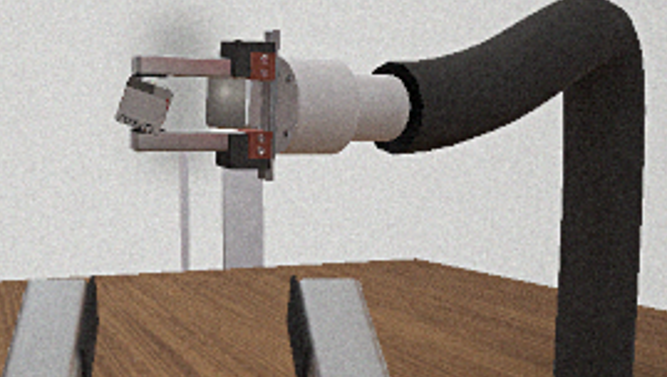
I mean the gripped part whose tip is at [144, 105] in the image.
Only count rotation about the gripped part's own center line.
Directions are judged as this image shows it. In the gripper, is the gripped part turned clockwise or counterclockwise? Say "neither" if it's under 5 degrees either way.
clockwise
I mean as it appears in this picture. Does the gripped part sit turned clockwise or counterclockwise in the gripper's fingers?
clockwise
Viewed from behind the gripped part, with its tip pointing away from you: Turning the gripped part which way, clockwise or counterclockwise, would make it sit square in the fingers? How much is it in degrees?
18 degrees clockwise
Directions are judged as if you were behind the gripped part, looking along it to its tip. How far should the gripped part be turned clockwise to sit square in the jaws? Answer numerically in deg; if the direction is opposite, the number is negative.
18
